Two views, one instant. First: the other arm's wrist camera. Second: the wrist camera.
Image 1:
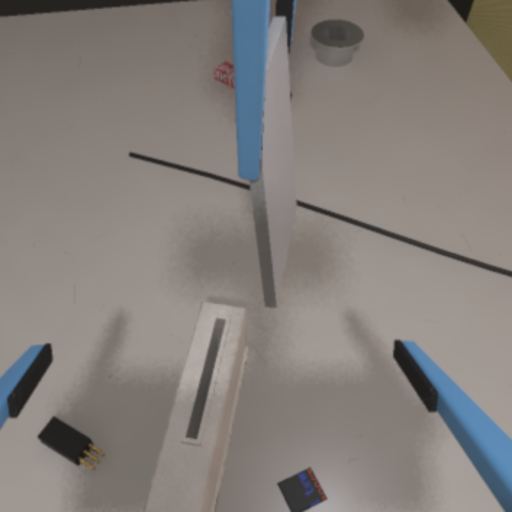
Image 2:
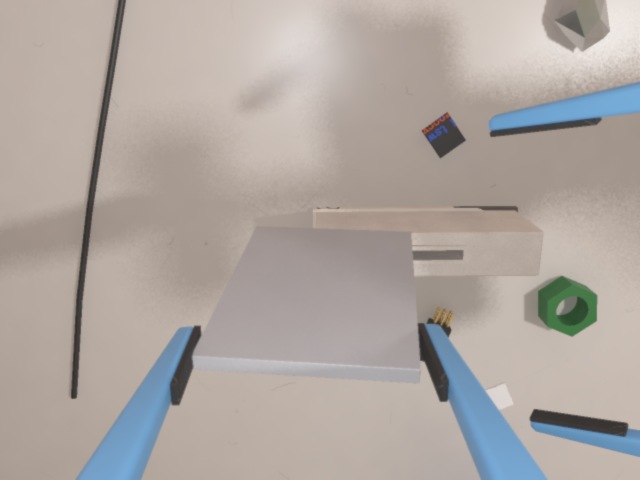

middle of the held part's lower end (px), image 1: (282, 253)
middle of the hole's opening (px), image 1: (207, 374)
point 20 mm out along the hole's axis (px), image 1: (204, 350)
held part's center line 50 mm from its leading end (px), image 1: (272, 138)
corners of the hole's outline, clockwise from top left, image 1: (216, 317), (226, 319), (196, 439), (185, 437)
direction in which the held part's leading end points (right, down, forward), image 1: [0.12, 0.72, 0.68]
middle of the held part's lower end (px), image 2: (332, 233)
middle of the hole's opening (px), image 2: (401, 255)
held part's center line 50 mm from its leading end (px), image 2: (316, 308)
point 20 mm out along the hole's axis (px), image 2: (408, 271)
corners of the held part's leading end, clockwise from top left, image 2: (256, 225), (411, 231), (410, 242), (257, 236)
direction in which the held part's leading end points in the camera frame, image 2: [0.11, -0.43, 0.90]
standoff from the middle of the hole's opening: 46.4 mm
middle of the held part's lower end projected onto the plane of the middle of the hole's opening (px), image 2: (328, 203)
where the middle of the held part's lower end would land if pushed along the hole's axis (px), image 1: (275, 319)

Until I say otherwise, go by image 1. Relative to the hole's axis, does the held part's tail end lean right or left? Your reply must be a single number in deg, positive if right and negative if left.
-7

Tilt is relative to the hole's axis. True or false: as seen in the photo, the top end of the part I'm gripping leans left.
True

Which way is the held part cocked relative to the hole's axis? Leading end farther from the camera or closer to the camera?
closer

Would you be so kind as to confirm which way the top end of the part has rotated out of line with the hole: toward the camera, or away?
Away

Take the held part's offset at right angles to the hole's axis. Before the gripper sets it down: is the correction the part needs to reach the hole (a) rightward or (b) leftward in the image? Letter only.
b

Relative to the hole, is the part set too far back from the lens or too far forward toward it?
Too far back from the lens, 27.5 mm.

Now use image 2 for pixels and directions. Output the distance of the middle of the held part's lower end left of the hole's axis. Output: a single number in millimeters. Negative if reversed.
22.7

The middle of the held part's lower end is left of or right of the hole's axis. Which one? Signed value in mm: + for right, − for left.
-22.7
